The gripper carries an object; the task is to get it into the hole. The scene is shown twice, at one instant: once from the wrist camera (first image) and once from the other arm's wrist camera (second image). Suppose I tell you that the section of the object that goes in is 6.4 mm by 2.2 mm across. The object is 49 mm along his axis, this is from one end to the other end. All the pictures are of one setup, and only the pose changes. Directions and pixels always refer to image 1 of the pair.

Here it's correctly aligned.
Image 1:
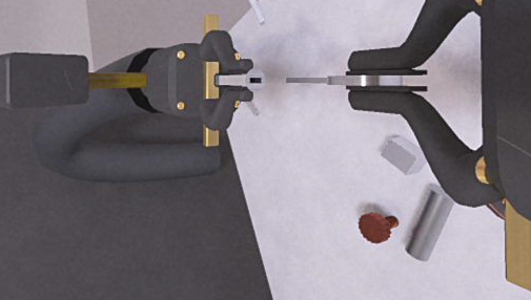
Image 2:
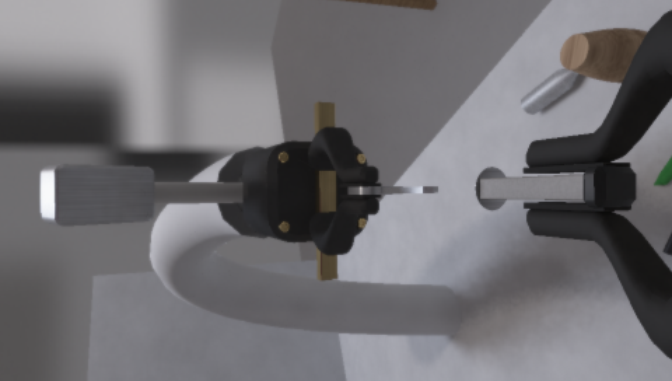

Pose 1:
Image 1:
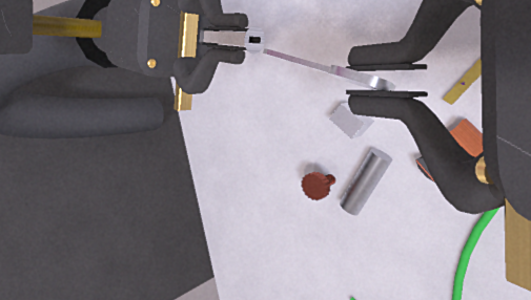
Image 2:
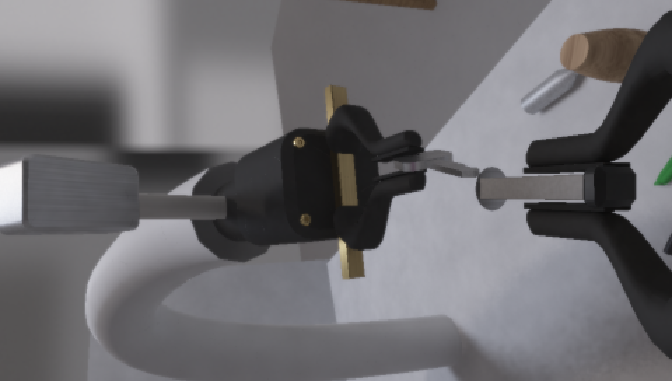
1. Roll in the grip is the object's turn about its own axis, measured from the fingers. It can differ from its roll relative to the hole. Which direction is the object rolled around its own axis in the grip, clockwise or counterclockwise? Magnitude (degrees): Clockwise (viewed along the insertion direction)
9° clockwise
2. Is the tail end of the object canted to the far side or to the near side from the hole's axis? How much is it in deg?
13° to the far side
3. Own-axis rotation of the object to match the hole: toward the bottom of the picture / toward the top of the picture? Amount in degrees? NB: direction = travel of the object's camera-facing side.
13° down
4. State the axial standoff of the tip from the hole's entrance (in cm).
0.62

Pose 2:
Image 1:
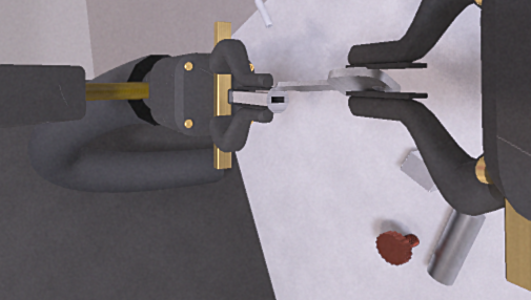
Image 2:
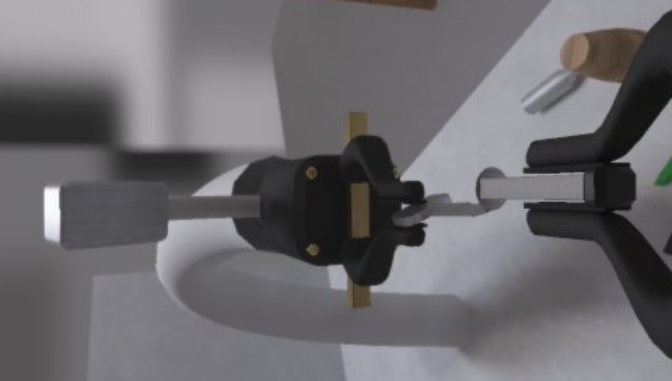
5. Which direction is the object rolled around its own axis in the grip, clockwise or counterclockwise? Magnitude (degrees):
26° clockwise
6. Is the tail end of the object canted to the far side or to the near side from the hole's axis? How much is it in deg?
8° to the far side
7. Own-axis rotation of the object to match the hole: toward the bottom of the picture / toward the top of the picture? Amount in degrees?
26° down
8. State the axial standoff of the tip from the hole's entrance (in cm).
0.08

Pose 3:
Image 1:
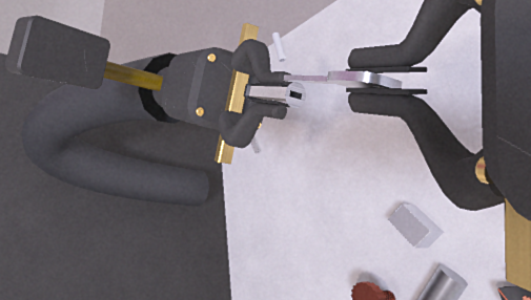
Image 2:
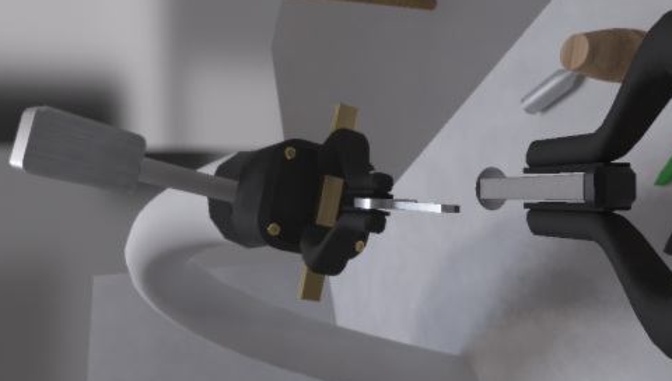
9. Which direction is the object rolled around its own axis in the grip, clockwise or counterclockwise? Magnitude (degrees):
12° clockwise
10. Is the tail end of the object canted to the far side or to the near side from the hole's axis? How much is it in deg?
2° to the far side
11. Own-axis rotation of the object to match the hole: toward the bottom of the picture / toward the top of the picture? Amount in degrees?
2° up
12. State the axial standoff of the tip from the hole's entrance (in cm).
0.30
